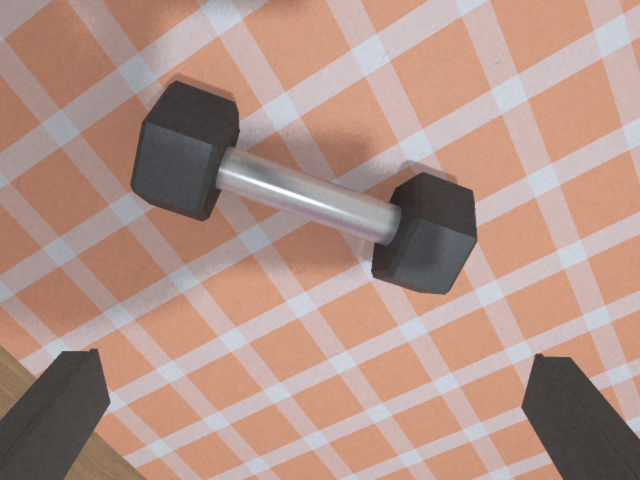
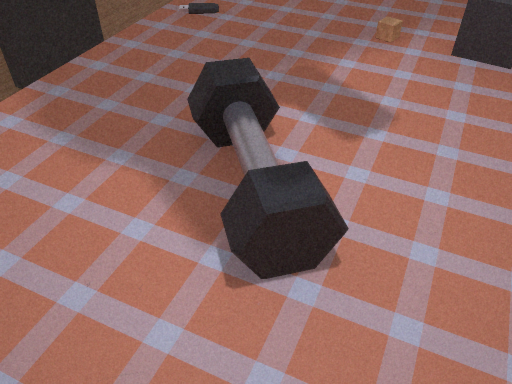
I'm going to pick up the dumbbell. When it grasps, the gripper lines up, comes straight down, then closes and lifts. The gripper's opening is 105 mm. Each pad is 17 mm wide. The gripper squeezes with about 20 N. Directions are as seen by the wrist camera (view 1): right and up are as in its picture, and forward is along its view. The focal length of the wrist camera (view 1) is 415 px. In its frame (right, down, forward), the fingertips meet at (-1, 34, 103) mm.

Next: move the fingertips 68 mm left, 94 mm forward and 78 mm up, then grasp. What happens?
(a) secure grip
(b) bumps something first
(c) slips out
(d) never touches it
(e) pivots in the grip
c

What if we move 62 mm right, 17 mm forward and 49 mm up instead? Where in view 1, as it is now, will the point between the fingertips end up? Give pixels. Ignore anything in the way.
(530, 189)

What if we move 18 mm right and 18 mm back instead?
(405, 410)

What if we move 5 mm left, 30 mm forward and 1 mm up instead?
(302, 345)

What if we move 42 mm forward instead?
(317, 338)

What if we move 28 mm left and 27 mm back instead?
(162, 428)

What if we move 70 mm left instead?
(34, 378)

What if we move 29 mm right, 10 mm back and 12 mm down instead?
(445, 446)
